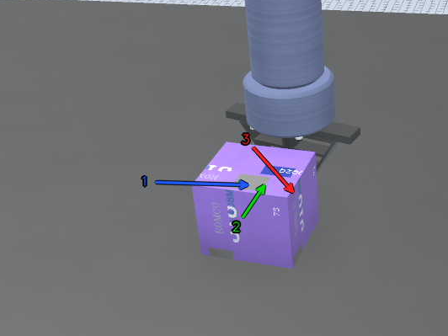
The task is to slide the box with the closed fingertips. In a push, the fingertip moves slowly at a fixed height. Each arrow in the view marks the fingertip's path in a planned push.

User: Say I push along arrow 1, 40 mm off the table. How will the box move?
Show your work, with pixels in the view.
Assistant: The push goes from (156, 182) to (247, 184).
In the view, it goes mostly right.
The center of mass is at (258, 203). Projected to the push's height, it's at (256, 185).
The push's line passes through the center of mass.
Pushing right, through the center of mass, slides it with almost no turn.
Answer: It slides along with almost no turn.
